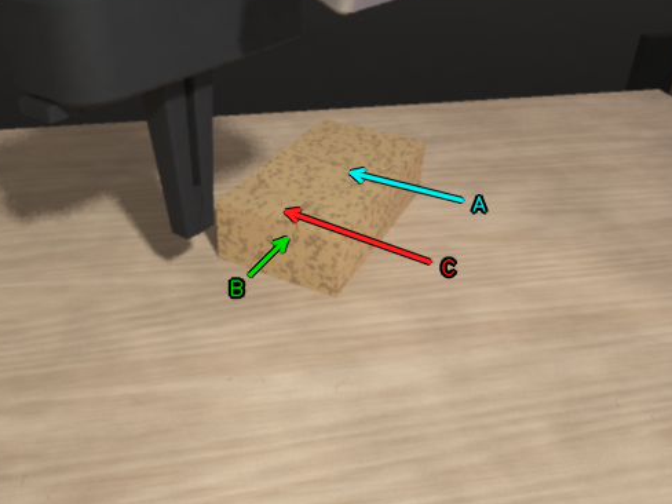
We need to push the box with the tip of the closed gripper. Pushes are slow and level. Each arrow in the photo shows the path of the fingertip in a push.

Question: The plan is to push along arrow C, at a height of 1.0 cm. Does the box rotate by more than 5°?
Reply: Yes
